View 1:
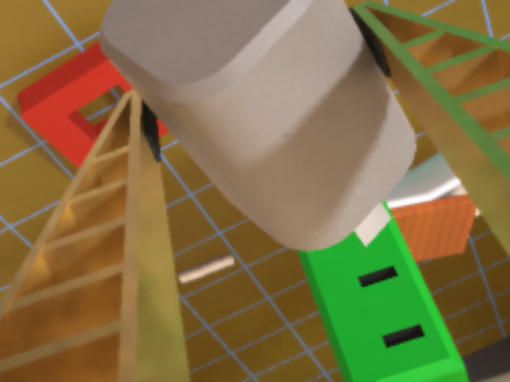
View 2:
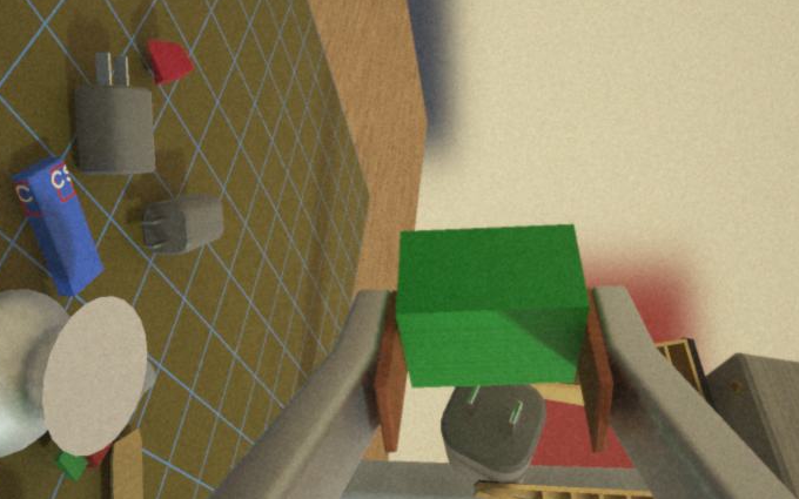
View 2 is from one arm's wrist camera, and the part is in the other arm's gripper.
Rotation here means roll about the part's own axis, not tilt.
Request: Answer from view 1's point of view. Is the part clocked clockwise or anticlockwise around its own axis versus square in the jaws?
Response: Anticlockwise
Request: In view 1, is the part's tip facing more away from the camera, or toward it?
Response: Away
